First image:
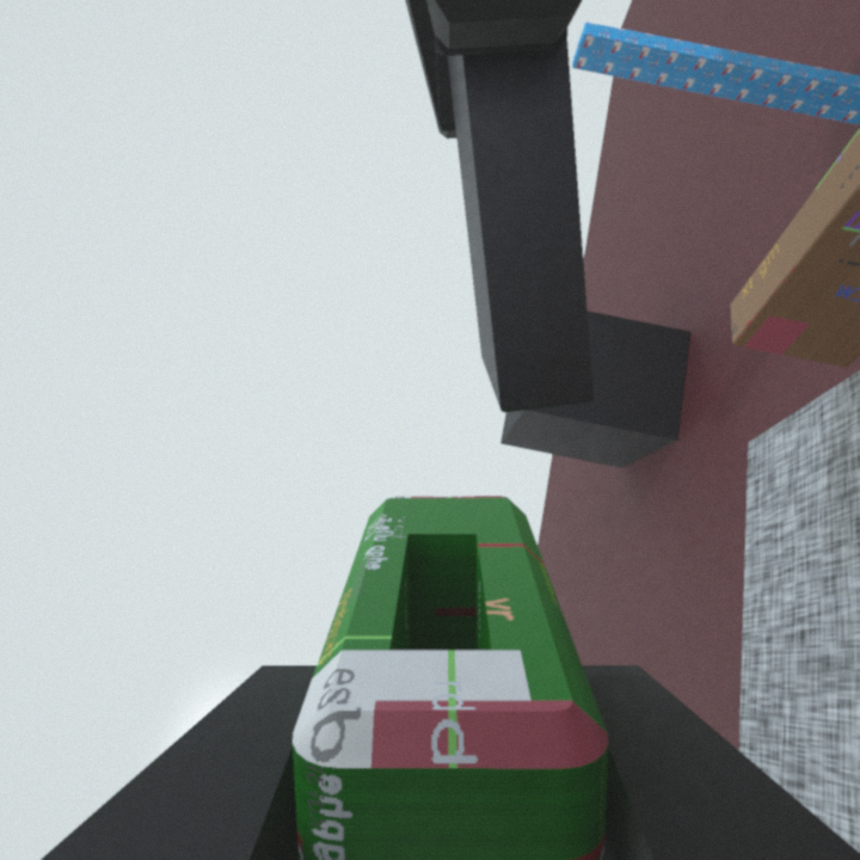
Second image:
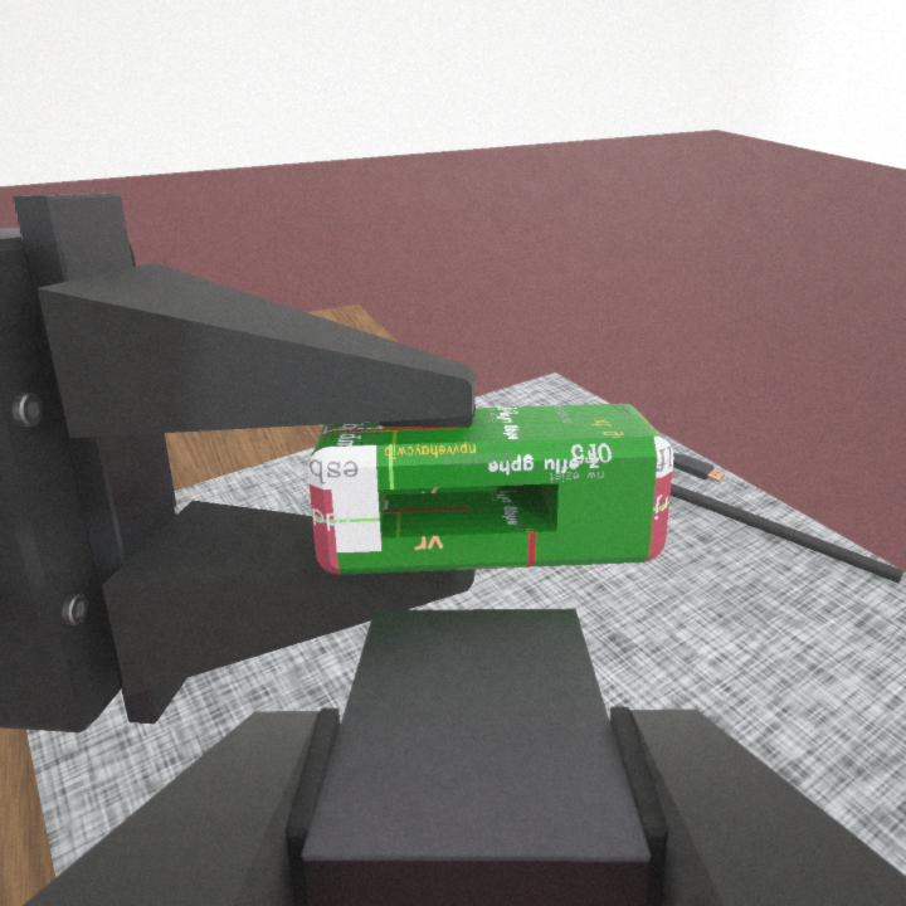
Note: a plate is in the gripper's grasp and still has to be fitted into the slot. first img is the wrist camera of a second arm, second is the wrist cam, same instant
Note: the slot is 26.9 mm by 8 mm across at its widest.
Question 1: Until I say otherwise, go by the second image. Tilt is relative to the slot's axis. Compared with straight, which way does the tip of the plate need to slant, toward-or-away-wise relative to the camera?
Toward the camera
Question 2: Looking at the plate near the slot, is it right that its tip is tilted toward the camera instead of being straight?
No
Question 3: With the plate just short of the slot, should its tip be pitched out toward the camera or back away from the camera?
Out toward the camera
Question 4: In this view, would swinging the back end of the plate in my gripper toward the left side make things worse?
Yes
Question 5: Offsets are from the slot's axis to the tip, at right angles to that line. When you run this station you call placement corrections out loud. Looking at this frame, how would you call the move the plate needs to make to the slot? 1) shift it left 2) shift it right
2
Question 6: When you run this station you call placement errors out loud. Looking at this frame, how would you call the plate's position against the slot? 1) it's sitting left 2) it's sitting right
1
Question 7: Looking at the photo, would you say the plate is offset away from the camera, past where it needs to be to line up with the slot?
Yes
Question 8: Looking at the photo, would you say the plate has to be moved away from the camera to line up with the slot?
No
